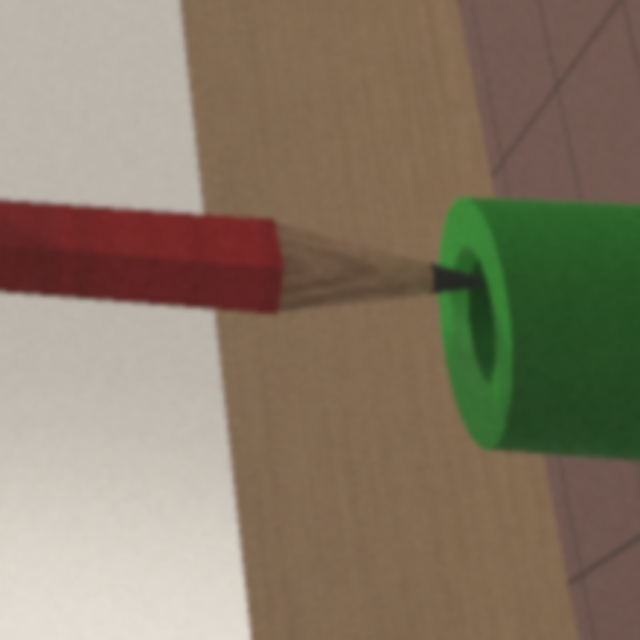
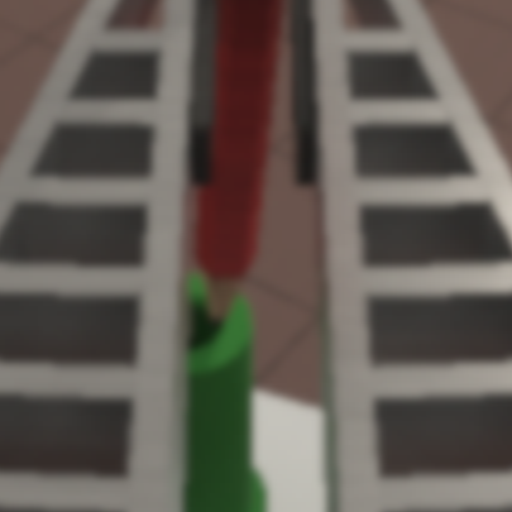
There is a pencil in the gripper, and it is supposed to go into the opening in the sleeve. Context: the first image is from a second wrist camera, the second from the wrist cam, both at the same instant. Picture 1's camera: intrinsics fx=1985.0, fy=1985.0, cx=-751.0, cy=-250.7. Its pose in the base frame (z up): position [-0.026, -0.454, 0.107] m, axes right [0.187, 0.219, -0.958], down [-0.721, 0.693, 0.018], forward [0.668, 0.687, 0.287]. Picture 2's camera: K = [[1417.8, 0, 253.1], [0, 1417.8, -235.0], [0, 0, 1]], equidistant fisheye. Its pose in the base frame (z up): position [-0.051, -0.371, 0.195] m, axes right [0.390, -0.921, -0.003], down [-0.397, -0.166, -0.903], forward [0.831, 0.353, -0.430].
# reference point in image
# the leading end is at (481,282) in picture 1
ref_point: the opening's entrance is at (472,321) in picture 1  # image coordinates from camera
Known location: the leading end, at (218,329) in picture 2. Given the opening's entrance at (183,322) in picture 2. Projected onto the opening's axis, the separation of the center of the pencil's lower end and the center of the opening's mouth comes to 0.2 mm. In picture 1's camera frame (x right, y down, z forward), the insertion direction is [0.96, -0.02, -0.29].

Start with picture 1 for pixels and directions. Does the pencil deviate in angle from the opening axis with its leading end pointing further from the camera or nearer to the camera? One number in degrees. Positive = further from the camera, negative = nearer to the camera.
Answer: +5
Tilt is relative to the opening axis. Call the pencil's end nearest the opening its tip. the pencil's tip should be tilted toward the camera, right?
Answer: yes
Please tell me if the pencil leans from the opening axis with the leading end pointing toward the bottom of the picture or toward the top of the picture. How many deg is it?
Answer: 1° down
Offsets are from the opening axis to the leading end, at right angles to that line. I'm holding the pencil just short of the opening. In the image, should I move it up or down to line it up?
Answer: down
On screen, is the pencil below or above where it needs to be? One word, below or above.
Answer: above
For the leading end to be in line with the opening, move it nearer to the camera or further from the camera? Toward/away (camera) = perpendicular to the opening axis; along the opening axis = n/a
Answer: Further
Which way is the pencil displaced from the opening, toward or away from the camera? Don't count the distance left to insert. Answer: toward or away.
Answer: toward
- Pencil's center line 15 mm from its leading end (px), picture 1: (234,263)
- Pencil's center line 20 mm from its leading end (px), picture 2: (228,215)
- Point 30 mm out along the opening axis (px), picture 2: (173,132)
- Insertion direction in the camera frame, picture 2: [0.00, 0.90, 0.43]
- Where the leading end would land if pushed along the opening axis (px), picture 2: (218,330)
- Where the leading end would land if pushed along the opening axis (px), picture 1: (484,282)
